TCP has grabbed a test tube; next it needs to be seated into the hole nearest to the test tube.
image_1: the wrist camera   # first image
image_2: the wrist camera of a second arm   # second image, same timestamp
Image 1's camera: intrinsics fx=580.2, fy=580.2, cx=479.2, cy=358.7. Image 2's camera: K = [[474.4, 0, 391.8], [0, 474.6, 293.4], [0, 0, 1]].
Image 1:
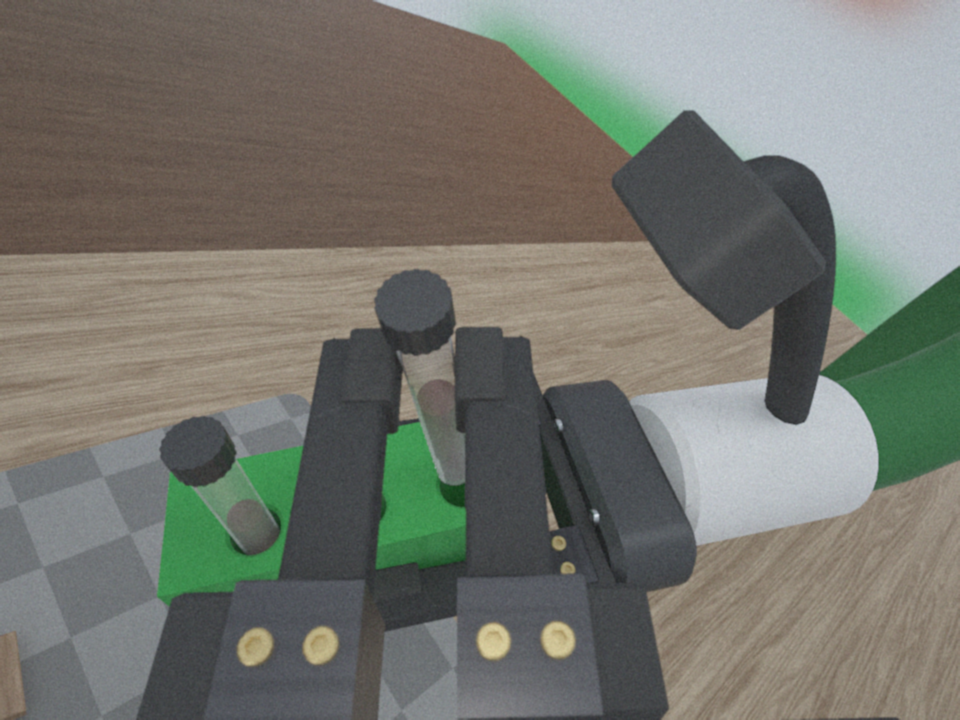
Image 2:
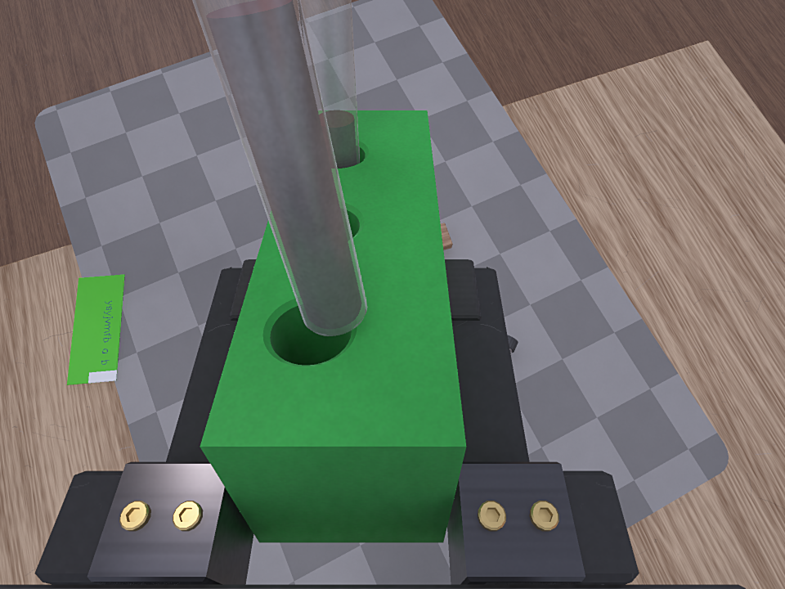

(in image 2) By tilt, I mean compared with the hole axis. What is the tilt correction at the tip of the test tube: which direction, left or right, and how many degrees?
Left, 6°
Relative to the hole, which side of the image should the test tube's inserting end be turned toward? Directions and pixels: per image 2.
Left
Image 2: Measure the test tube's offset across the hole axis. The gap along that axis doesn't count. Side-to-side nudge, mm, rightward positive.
-4.5 mm
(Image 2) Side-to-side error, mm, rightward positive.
4.5 mm
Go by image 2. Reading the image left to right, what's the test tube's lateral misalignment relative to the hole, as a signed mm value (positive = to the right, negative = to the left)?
+4.5 mm
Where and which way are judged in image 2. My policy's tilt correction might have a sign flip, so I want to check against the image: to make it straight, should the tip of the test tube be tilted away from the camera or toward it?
The tip should be tilted away from the camera.
